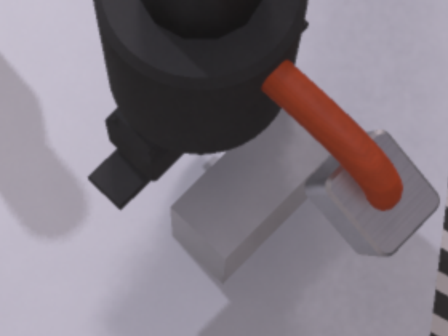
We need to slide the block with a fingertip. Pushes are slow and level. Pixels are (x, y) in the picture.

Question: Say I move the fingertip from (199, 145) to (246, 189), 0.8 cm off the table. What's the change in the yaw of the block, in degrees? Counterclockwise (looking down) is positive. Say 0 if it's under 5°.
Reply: 0
